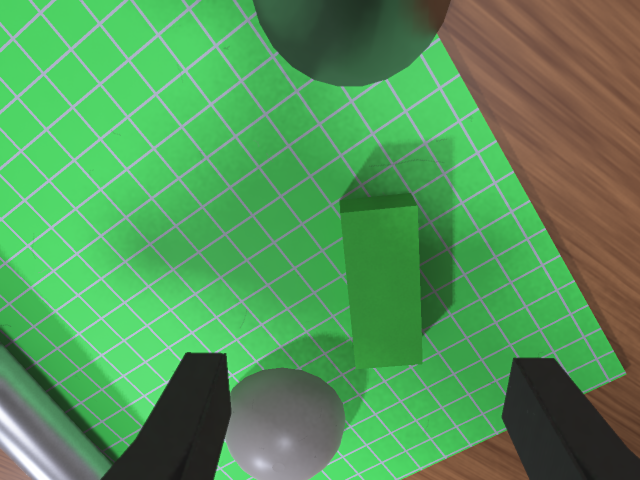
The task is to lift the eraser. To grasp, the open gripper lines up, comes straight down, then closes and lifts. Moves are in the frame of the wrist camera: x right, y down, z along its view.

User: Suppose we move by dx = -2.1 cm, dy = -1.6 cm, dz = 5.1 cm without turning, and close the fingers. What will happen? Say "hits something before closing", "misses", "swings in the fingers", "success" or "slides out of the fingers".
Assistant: hits something before closing

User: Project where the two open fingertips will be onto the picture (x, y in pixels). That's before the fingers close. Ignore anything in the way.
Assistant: [197, 292] and [389, 295]

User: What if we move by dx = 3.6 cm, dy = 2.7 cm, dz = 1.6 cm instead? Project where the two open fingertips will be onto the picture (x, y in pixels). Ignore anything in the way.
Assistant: [370, 462] and [614, 467]

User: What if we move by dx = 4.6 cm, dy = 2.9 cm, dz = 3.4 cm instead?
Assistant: [396, 442] and [611, 446]

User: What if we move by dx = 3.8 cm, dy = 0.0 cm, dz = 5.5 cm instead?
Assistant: [365, 337] and [552, 339]
